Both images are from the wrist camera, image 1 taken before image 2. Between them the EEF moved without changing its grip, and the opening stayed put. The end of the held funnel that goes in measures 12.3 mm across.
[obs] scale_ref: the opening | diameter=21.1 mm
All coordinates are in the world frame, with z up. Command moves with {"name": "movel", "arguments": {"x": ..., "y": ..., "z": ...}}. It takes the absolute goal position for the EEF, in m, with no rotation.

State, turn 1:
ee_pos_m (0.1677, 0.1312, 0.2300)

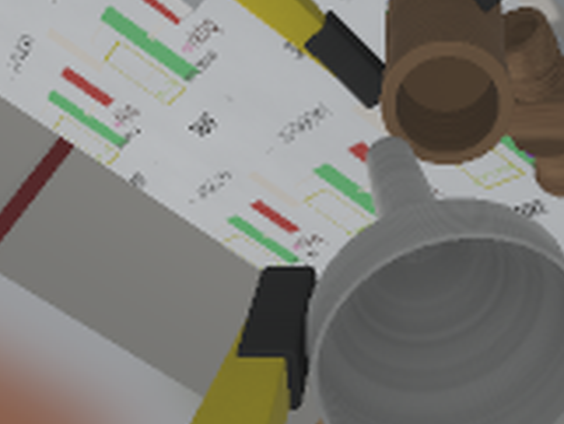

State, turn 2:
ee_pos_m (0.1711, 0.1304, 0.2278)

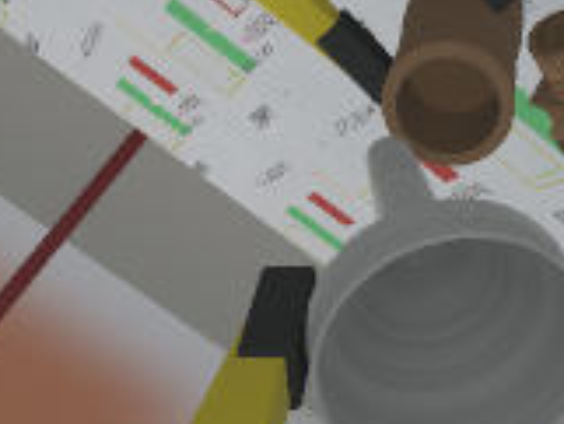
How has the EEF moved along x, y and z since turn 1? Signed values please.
(0.0034, -0.0008, -0.0022)
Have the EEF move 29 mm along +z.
{"name": "movel", "arguments": {"x": 0.1711, "y": 0.1304, "z": 0.2568}}
